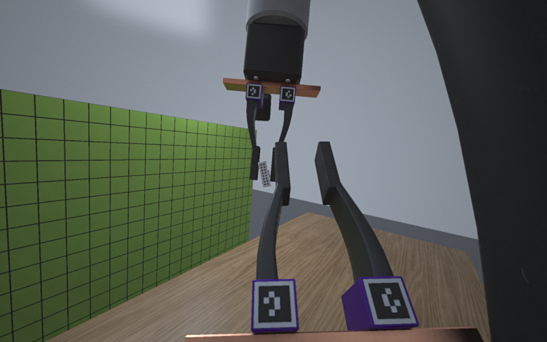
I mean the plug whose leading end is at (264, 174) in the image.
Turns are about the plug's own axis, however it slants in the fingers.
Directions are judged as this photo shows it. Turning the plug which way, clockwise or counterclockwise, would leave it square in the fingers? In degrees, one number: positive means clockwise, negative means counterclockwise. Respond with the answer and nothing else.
+17

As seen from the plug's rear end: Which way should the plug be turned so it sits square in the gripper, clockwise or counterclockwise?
Counterclockwise

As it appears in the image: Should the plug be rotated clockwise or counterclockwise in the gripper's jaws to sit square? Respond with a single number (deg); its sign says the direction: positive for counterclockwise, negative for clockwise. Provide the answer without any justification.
-17
